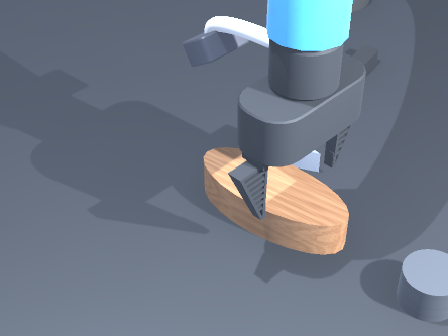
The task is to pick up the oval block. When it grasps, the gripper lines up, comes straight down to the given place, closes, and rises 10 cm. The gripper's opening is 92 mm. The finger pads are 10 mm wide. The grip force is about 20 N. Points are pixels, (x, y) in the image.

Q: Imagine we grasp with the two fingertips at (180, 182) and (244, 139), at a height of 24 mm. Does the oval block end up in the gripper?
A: No.
